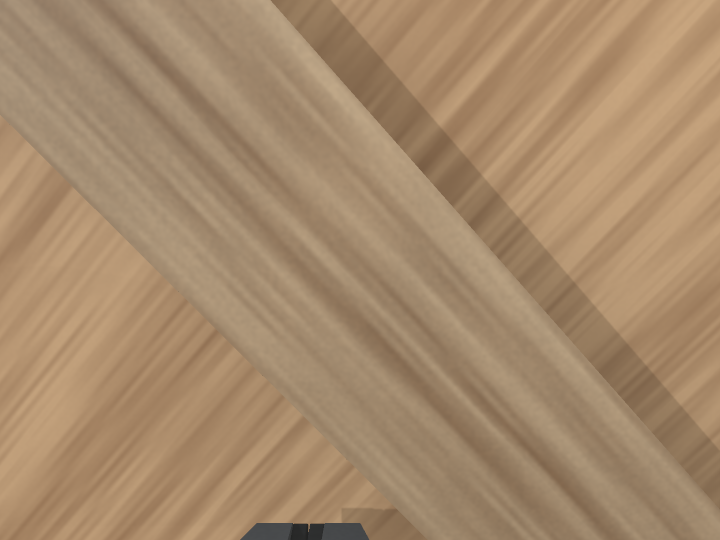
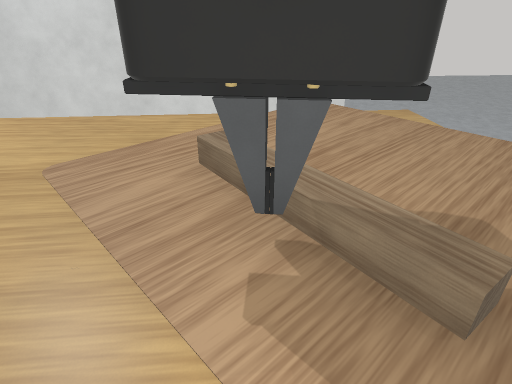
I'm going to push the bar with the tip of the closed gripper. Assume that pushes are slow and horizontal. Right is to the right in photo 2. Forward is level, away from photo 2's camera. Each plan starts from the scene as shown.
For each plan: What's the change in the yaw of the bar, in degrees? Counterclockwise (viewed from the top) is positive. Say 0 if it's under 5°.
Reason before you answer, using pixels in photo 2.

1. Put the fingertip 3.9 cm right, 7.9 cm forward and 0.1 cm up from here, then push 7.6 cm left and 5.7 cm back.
Center of mass: (301, 194)
Path: (317, 156) to (207, 191)
Looking along the push, its line passes 3.2 cm right of the center of mass.
Pushing on the right turns it counterclockwise.
Answer: 36

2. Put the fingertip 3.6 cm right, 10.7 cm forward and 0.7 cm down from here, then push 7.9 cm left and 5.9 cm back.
Center of mass: (301, 194)
Path: (306, 152) to (203, 183)
Looking along the push, its line passes 5.7 cm right of the center of mass.
Pushing on the right turns it counterclockwise.
Answer: 30

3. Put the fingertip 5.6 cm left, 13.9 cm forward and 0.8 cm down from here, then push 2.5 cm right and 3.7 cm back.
Center of mass: (301, 194)
Path: (204, 140) to (227, 156)
The line of the push goes through the center of mass.
That leaves almost no lever to turn it.
Answer: 0
